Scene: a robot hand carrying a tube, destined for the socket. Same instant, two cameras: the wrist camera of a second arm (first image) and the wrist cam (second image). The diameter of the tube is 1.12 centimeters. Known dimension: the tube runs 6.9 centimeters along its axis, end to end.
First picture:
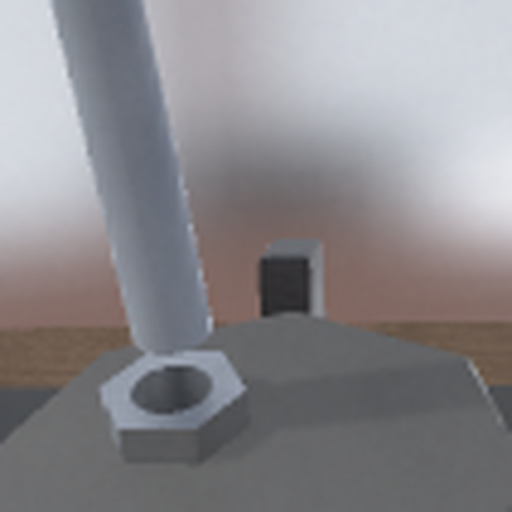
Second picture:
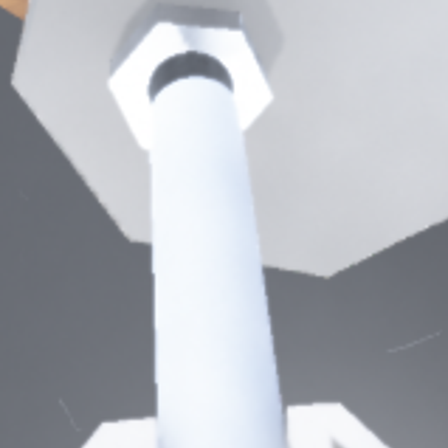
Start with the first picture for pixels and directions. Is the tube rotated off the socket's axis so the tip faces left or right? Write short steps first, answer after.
Tip at x=172, y=330
30 mm back along its center line: x=129, y=139
If it were straight, that would be at x=135, y=134
The difference has a component of 7.2 px left
At about 7.85 px/mm, that's 7.2 / 7.85 = 0.9 mm
Its tail end leans asin(0.9 / 30) = 2° that way, so its tip points right
Answer: Right

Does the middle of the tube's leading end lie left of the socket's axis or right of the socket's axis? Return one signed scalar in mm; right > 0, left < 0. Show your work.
Tip at x=172, y=330, socket at x=171, y=389
Gap along the axis ≈ 9.2 mm
Pushed straight in, it lands at x=182, y=386
Its miss has a component of 11.4 px right
Scale that way ≈ 7.13 px/mm
Offset = 11.4 / 7.13 = 1.6 mm
Answer: +1.6
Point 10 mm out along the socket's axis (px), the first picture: x=160, y=329
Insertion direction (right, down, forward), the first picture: [0.20, 0.76, 0.62]
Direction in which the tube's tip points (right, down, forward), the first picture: [0.23, 0.74, 0.64]
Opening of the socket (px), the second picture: x=190, y=90
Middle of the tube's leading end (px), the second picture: x=194, y=115
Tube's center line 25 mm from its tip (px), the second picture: x=205, y=243
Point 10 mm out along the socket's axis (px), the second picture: x=192, y=130
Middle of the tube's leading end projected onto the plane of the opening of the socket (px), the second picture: x=193, y=79

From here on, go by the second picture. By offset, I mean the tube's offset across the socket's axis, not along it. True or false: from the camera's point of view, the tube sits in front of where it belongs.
True

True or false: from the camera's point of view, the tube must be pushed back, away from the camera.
True

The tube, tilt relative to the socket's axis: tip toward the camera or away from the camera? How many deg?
2° toward

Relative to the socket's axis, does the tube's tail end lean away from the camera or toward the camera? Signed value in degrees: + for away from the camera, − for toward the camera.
+2
